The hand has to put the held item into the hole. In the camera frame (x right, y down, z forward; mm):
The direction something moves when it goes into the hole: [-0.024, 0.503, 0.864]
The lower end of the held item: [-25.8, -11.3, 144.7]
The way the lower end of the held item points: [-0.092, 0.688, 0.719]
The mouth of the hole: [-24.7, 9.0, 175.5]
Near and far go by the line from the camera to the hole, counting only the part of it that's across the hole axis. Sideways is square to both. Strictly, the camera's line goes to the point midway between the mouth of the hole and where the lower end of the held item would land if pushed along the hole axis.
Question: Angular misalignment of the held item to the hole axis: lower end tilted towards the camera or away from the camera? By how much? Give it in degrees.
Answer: towards, 12°

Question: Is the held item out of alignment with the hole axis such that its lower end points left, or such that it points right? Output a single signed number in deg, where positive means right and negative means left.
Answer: -7

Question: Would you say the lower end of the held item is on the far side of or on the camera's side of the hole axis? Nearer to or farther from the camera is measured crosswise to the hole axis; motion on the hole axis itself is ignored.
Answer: far side

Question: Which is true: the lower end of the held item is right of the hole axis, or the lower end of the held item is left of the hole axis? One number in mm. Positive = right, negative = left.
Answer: -1
